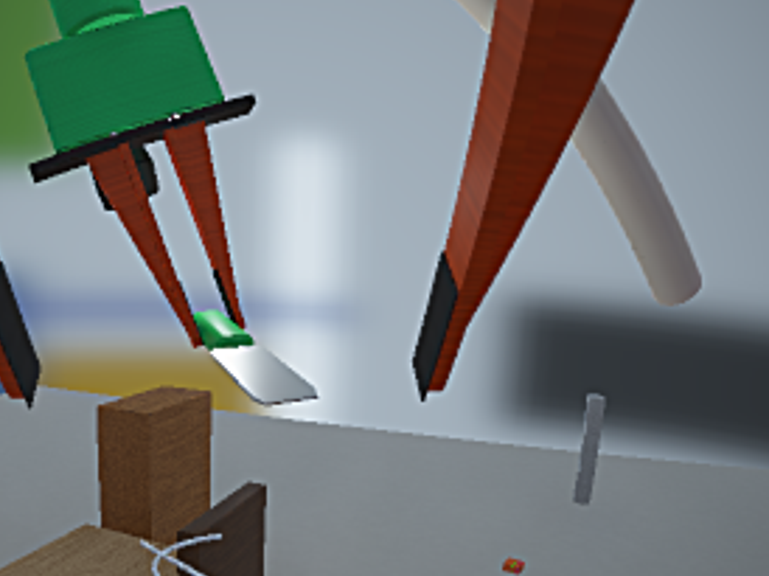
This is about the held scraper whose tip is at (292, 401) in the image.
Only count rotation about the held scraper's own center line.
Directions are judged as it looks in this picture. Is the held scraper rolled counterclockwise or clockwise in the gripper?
clockwise
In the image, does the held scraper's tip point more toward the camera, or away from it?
toward
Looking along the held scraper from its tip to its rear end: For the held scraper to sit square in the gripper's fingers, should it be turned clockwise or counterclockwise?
counterclockwise
